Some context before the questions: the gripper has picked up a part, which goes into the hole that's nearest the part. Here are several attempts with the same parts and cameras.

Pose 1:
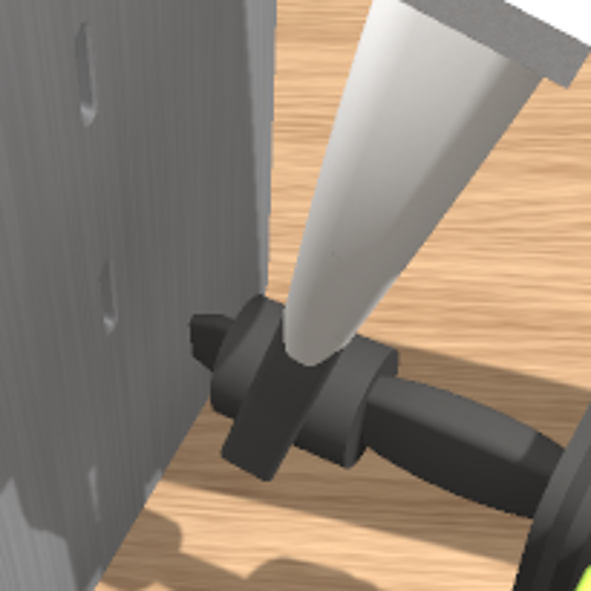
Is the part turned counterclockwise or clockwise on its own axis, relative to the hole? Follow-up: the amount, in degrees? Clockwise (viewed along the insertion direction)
4° counterclockwise
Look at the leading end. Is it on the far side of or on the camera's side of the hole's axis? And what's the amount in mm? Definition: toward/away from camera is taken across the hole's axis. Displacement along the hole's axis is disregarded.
2 mm to the far side

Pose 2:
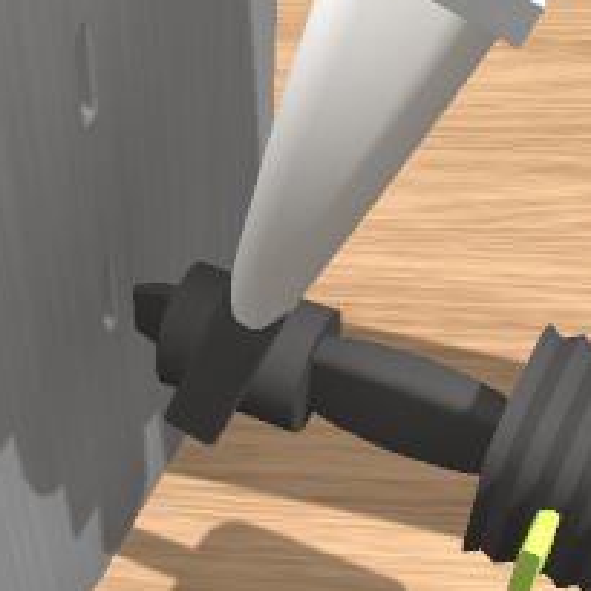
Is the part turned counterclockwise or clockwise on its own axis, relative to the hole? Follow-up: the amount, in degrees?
0°
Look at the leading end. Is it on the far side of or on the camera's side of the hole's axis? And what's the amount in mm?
0 mm
